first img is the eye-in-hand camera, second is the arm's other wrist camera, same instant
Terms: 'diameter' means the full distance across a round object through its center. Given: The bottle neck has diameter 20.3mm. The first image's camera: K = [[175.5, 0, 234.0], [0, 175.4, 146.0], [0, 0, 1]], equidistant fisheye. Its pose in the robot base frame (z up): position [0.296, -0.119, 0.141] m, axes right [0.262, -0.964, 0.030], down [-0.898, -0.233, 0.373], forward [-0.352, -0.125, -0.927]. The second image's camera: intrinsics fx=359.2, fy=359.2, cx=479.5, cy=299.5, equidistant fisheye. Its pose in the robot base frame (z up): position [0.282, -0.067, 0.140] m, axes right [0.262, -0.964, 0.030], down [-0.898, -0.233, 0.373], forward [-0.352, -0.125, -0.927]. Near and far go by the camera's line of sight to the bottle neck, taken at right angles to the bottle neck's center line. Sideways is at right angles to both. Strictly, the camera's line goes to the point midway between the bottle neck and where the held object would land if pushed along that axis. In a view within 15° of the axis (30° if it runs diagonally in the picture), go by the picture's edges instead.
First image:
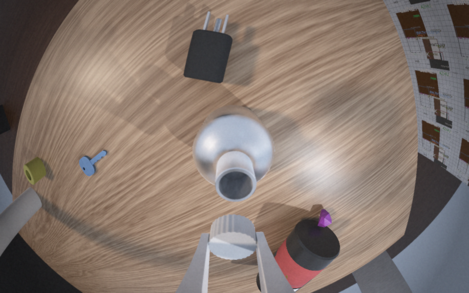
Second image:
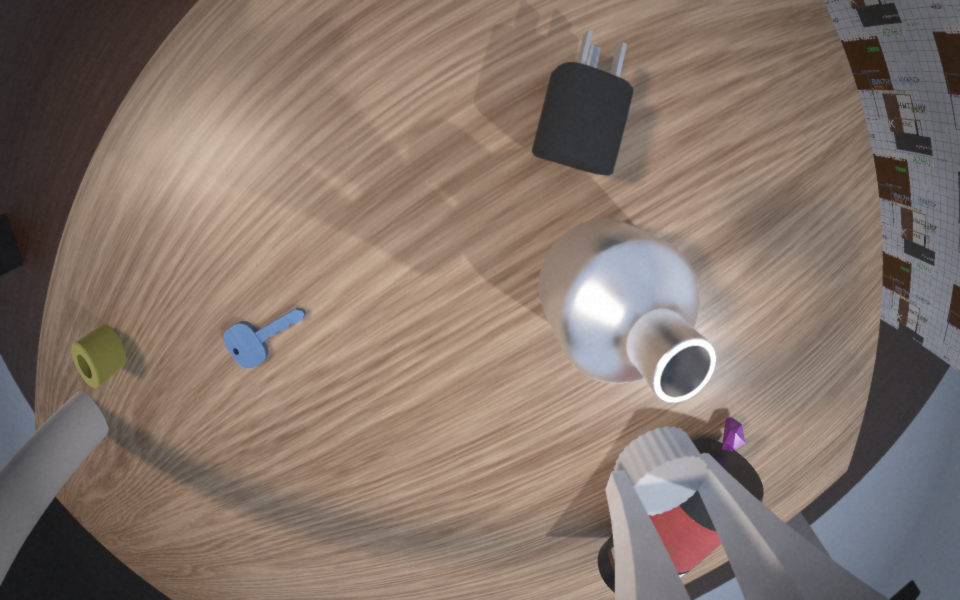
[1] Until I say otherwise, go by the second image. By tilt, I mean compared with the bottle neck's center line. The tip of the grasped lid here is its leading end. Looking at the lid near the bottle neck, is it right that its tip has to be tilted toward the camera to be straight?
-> Yes

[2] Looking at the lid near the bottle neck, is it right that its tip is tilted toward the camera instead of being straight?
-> No

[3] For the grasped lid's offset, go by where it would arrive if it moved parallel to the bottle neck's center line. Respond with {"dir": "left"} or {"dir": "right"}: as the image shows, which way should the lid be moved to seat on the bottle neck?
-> {"dir": "right"}

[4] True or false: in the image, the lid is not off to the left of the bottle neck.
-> False

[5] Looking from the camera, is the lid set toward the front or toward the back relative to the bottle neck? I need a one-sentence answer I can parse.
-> It is set toward the back.
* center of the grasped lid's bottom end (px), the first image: x=232, y=229
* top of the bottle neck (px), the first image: x=235, y=186
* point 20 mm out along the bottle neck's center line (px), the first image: x=237, y=215
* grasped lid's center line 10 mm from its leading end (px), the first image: x=232, y=243
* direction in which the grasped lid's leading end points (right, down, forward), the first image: [0.00, -0.34, 0.94]
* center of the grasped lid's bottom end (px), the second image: x=652, y=458
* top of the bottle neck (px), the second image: x=686, y=372
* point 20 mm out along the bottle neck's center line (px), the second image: x=726, y=418
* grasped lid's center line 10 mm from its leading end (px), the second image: x=664, y=480
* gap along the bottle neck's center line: 0.7 mm
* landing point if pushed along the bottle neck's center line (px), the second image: x=652, y=456
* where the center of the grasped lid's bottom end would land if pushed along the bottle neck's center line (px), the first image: x=232, y=229
